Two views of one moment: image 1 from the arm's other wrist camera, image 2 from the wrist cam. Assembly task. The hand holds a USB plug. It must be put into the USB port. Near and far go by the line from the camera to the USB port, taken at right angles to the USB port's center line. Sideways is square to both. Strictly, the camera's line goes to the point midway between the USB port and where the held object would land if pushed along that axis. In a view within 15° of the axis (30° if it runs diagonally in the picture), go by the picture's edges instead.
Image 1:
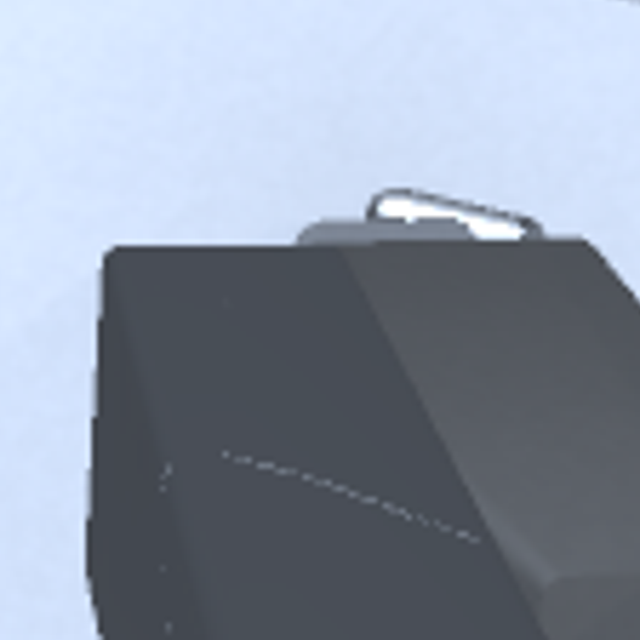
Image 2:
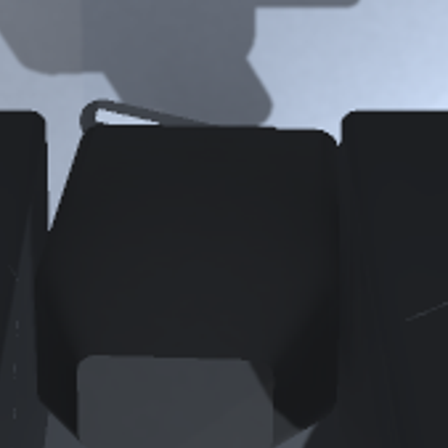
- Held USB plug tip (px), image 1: (382, 242)
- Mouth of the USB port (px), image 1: (455, 229)
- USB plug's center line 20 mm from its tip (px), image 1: (537, 466)
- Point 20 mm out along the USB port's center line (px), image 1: (588, 441)
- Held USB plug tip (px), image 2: (216, 143)
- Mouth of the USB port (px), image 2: (151, 132)
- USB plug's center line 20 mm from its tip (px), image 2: (193, 290)
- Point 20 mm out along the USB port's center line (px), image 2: (143, 283)
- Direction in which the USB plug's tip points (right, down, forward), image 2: [0.07, -0.35, 0.93]
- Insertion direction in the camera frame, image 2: [0.00, -0.37, 0.93]
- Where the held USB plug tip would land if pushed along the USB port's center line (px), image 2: (216, 133)
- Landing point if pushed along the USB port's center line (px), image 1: (374, 228)
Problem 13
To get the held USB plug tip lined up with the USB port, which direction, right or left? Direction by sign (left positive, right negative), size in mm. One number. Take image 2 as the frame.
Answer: 3.7
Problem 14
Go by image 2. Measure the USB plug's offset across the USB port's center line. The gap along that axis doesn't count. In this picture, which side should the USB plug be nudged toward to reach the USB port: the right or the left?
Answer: It should be nudged toward the left.
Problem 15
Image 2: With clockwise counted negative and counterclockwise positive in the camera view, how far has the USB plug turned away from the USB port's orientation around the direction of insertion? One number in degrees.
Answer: +14°
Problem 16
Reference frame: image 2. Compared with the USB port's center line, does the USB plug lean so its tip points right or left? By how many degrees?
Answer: 4° right
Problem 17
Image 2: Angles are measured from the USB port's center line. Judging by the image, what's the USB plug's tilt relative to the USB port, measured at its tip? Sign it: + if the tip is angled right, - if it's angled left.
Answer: 4°
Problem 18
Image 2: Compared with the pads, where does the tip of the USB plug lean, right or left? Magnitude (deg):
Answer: 4° right
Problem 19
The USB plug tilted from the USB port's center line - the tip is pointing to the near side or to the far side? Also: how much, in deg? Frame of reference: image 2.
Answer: 1° to the far side
